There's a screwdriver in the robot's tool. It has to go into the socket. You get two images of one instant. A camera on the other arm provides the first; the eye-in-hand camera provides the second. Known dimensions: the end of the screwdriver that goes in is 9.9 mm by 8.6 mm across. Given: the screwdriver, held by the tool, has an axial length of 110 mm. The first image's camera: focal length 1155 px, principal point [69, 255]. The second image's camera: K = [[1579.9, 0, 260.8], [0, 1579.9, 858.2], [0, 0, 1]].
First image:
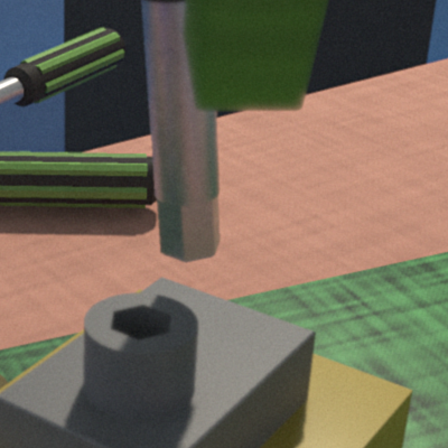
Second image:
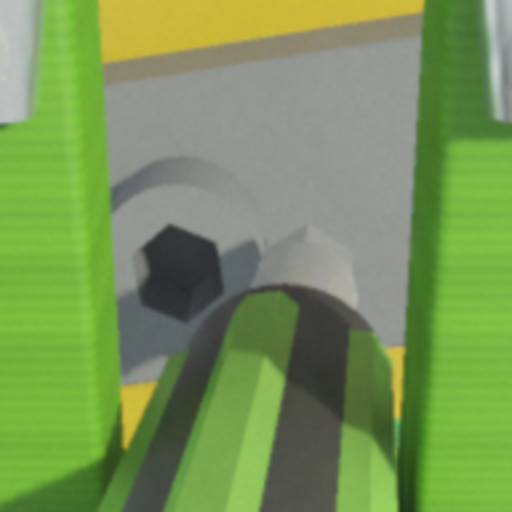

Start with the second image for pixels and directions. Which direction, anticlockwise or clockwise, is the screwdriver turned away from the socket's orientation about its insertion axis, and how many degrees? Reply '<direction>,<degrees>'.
clockwise,8.4

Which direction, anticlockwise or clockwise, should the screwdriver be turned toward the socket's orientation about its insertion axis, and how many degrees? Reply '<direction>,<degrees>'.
anticlockwise,8.4

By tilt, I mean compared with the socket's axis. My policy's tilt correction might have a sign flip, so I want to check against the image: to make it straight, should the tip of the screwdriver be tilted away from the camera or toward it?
The tip should be tilted toward the camera.

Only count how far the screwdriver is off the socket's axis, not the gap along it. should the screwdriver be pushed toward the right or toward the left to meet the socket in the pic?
toward the left

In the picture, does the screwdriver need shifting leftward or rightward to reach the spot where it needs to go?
It needs shifting leftward.

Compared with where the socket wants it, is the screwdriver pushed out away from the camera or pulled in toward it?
Pulled in

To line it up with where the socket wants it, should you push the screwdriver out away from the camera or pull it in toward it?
Push out

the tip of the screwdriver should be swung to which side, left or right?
left
